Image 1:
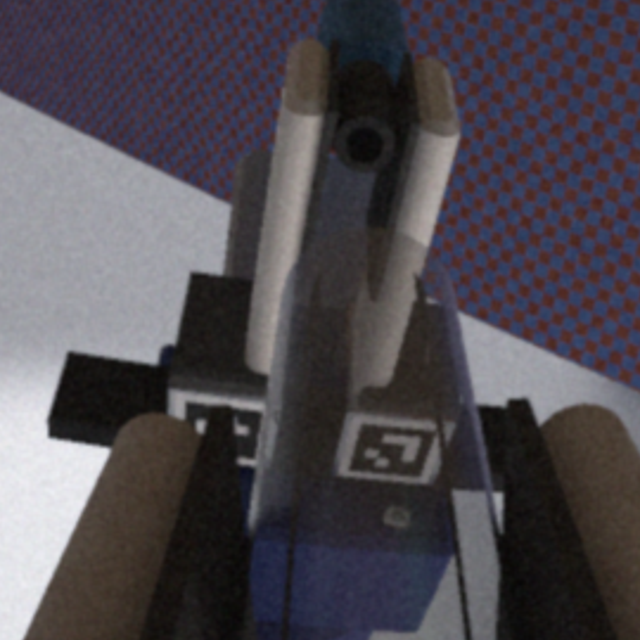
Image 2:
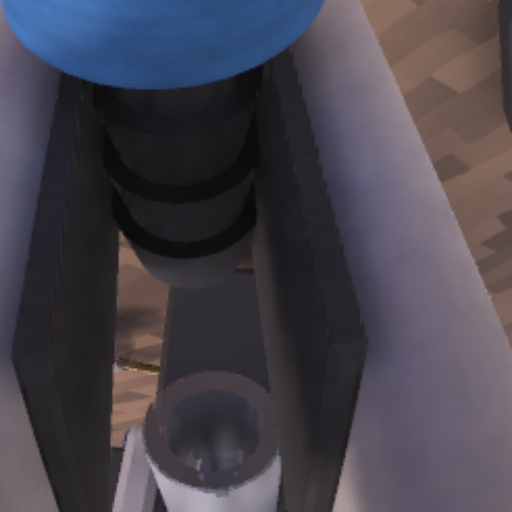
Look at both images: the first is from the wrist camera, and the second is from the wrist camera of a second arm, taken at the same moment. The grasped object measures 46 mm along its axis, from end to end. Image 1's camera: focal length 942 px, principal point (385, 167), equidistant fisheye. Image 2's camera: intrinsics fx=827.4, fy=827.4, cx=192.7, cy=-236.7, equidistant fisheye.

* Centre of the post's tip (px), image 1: (364, 145)
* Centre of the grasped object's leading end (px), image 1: (368, 304)
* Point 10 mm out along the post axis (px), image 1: (365, 174)
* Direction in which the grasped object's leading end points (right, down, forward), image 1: [-0.03, -0.36, 0.93]
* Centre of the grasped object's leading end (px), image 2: (213, 429)
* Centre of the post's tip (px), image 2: (191, 242)
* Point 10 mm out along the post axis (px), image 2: (199, 306)
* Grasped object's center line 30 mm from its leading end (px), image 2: (221, 493)
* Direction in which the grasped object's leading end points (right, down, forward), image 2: [-0.06, -0.91, -0.42]
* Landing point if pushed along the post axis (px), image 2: (191, 244)
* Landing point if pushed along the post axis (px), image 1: (364, 146)
